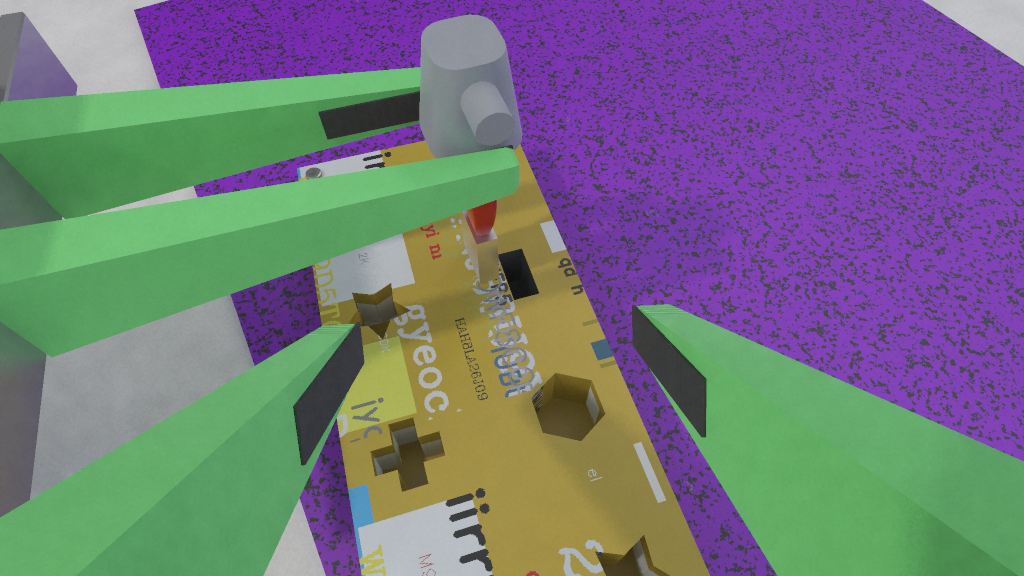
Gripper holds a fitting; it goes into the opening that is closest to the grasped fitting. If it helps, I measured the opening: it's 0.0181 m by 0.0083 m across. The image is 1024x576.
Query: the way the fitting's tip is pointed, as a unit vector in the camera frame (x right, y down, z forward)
[0.00, 0.54, 0.84]

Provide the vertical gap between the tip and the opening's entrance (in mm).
0.4 mm

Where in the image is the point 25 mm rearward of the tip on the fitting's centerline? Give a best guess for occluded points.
(477,211)

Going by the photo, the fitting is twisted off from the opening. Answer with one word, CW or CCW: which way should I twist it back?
CW

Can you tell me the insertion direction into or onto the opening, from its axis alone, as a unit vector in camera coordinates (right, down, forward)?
[0.00, 0.54, 0.84]

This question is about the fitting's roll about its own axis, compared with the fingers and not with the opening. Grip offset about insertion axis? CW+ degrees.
-3°

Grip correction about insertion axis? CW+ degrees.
+3°

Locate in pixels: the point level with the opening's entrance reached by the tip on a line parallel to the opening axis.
(481,262)

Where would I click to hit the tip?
(481,262)

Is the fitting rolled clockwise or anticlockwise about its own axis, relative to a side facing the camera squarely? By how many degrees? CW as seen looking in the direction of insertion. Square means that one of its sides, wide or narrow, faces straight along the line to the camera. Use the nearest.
anticlockwise, 15°

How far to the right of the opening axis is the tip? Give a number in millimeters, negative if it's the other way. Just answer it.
-11.5

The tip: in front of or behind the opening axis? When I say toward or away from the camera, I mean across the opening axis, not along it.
behind

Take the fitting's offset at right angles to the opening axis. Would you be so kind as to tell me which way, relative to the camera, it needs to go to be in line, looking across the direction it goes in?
Toward the camera

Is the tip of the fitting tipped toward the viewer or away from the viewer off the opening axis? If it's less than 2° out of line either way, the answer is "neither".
neither

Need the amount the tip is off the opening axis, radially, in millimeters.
12.4 mm

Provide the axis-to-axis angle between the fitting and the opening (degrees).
0°
